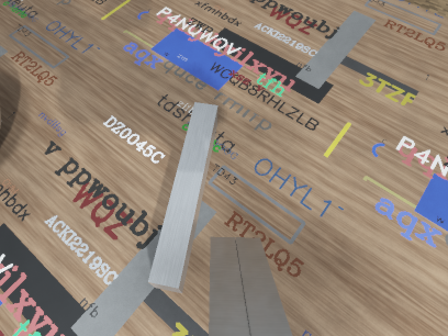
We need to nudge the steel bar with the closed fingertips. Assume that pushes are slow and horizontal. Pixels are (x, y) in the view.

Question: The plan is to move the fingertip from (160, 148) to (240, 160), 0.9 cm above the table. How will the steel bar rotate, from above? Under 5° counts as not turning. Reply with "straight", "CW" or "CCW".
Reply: CW
